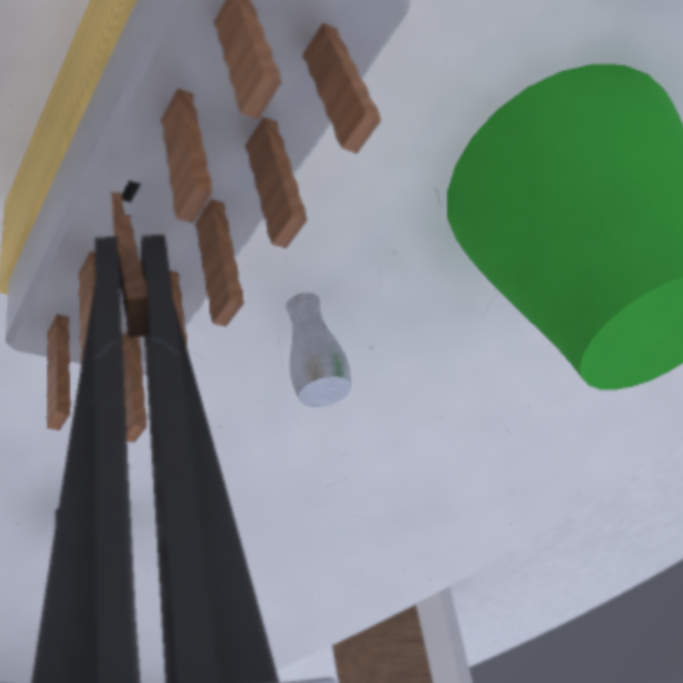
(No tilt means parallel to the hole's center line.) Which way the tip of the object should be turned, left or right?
It should be turned to the right.
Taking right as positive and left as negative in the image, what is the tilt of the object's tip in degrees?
-3°
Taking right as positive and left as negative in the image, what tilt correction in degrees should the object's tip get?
3°
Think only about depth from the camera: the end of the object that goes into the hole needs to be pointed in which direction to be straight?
Toward the camera
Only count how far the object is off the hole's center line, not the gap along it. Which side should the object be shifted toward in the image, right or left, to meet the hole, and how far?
Right, 3 mm
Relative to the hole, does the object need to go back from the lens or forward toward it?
Back from the lens, 2 mm.
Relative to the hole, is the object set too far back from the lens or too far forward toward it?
Too far forward toward the lens, 2 mm.
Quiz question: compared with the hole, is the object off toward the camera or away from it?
Toward it
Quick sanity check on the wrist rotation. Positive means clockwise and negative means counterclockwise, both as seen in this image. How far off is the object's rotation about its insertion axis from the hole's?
-23°
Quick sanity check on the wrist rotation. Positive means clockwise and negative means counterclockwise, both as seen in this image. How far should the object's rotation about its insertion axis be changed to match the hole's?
23°
